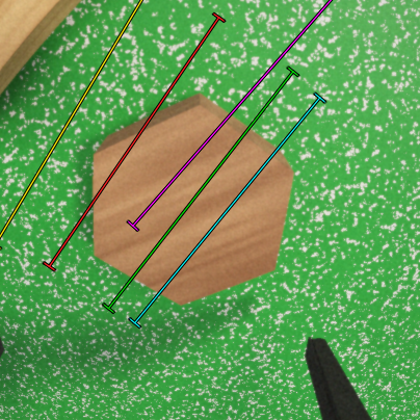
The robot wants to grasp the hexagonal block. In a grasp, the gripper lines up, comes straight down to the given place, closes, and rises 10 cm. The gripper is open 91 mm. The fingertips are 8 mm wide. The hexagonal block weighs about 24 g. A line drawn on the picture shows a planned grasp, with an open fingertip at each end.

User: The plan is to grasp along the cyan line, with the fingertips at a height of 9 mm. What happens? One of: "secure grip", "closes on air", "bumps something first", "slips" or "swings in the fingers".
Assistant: secure grip
